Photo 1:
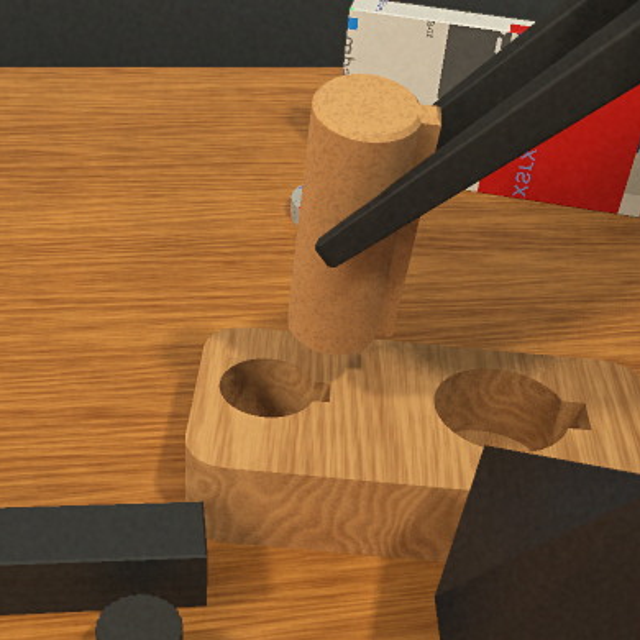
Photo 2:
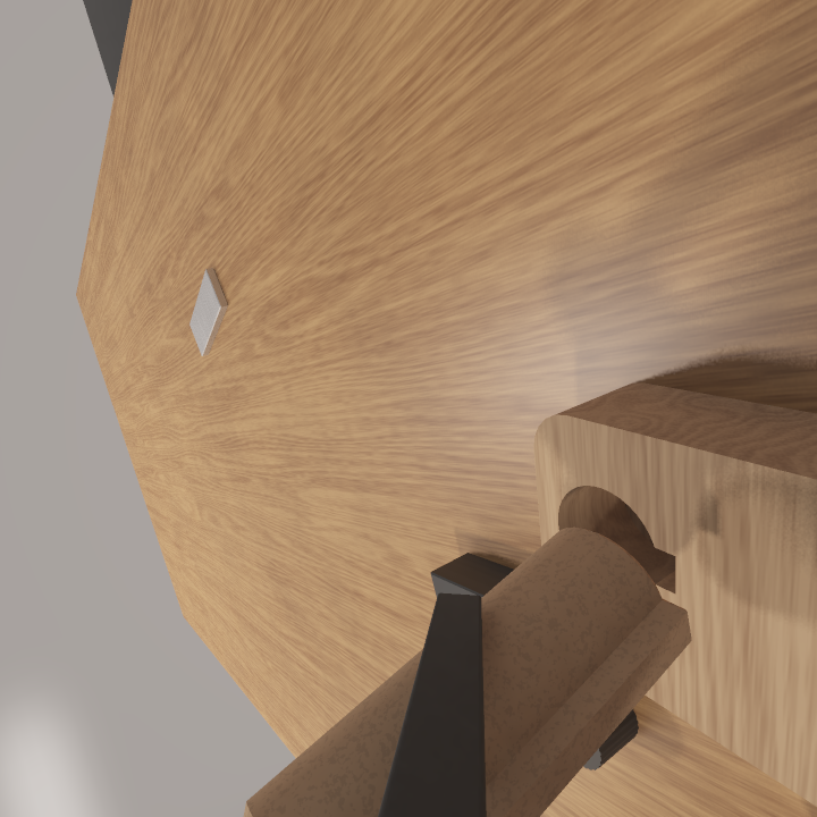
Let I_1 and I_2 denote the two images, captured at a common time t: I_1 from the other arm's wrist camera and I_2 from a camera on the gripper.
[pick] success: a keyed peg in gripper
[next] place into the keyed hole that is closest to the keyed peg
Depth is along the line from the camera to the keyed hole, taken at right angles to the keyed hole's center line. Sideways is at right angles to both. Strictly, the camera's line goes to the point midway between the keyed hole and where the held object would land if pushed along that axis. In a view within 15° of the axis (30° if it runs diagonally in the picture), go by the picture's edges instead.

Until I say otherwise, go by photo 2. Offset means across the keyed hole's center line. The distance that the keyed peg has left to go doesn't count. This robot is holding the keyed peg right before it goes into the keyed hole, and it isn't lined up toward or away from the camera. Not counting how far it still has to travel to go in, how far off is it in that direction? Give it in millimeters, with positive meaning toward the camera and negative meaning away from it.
+16.8 mm
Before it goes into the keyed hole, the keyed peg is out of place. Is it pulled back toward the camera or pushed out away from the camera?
Pulled back
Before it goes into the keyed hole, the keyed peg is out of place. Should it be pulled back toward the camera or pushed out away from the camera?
Pushed out
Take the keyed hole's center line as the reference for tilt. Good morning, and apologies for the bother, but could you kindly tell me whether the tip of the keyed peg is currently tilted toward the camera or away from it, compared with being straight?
Toward
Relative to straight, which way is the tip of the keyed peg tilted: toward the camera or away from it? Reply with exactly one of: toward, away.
toward
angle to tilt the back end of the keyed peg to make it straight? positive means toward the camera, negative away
+7.3°
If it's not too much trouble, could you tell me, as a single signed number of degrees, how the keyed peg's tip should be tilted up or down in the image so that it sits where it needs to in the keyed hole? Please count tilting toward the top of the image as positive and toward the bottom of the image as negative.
-9.3°
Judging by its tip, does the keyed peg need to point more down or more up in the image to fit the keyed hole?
down
